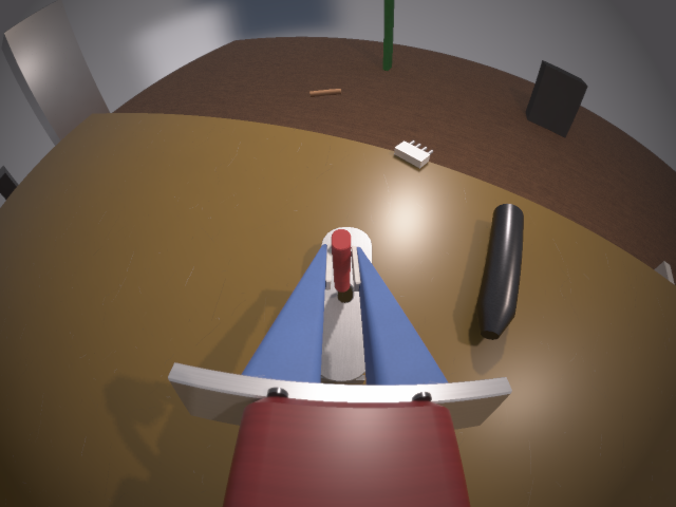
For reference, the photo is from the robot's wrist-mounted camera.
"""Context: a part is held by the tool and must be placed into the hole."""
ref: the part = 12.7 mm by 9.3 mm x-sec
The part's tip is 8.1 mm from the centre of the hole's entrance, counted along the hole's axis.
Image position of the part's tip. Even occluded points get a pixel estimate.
[342, 283]

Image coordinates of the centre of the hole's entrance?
[345, 292]

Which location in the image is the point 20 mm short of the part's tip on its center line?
[341, 265]

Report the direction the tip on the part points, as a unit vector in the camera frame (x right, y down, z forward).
[0.07, 0.57, 0.82]

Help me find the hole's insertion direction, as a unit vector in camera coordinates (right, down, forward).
[0.07, 0.55, 0.83]

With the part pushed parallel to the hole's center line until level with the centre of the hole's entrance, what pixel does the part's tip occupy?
[342, 289]

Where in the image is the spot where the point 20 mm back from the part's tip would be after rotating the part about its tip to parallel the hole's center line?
[341, 265]

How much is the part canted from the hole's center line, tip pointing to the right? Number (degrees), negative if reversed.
0

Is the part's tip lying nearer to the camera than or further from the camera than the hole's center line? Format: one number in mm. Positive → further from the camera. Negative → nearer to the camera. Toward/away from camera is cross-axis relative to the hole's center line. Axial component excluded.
3
